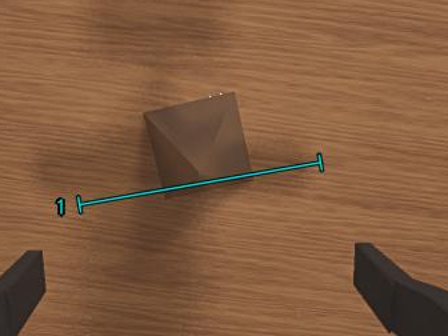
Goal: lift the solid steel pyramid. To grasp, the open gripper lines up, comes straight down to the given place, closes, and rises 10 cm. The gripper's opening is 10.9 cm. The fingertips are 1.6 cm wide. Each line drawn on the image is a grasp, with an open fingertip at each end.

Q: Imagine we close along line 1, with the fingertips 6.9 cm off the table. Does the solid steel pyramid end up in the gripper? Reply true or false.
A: false
